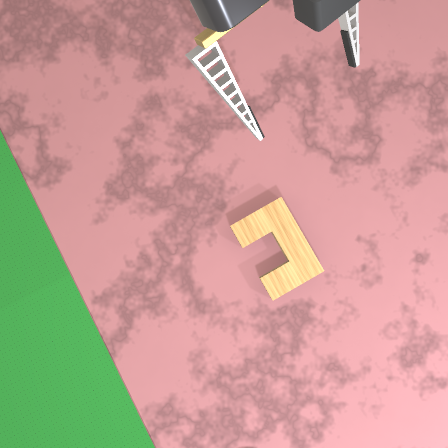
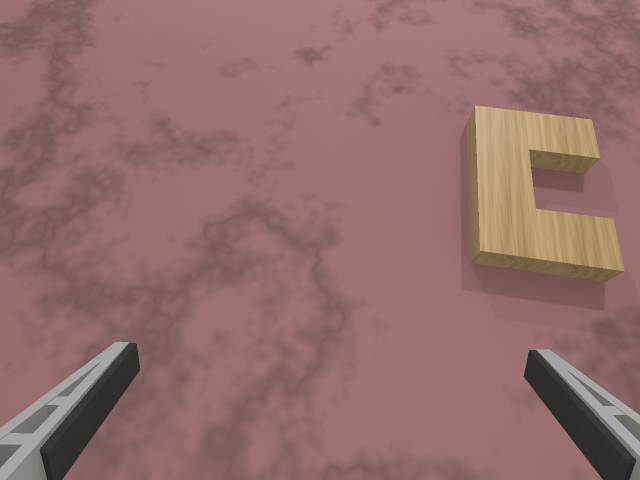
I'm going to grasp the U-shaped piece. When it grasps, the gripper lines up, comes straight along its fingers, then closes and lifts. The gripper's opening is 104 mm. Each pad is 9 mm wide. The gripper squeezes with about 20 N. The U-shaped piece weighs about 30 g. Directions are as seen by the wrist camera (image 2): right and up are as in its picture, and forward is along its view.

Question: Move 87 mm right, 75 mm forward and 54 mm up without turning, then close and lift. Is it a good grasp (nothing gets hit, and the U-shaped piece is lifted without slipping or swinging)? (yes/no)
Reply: no

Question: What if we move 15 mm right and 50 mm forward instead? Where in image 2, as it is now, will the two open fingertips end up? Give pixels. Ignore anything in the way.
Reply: [235, 318] and [496, 323]

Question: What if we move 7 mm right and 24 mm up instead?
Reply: [166, 265] and [553, 272]

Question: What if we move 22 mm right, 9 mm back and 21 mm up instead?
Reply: [211, 283] and [631, 290]
